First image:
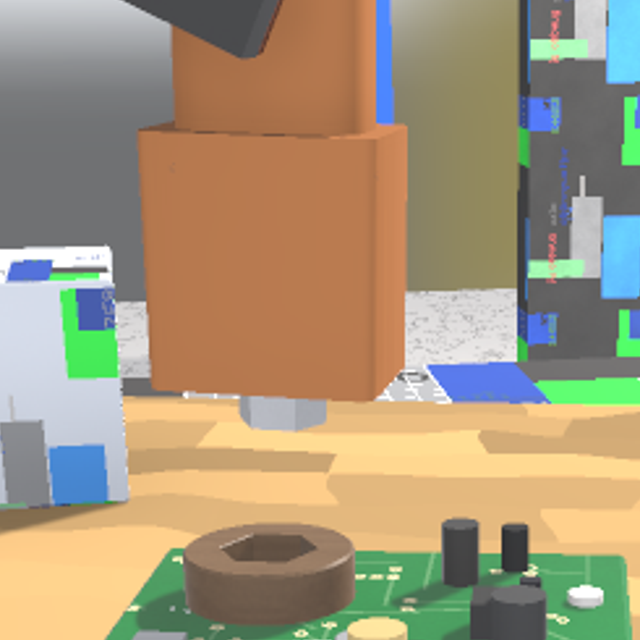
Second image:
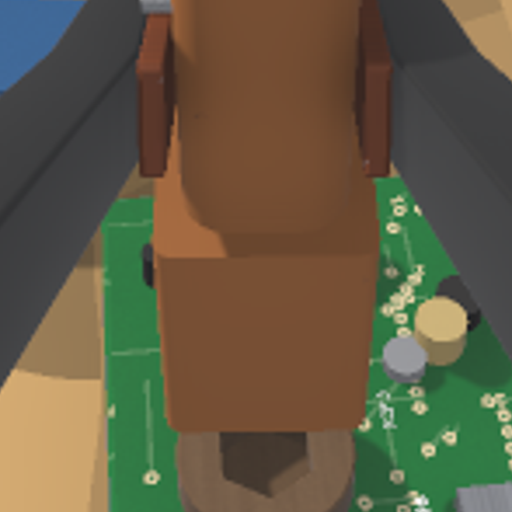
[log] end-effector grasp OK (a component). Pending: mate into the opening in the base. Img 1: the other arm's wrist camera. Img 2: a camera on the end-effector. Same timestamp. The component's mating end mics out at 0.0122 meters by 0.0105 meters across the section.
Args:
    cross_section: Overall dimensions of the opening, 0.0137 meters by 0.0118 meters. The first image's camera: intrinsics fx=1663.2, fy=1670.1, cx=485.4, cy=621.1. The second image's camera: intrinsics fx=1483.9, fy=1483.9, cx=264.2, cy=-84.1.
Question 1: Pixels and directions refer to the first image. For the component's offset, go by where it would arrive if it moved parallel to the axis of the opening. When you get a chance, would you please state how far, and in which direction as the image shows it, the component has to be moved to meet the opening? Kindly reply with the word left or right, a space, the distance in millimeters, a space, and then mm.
left 2.8 mm
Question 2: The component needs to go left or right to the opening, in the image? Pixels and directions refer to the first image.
Left
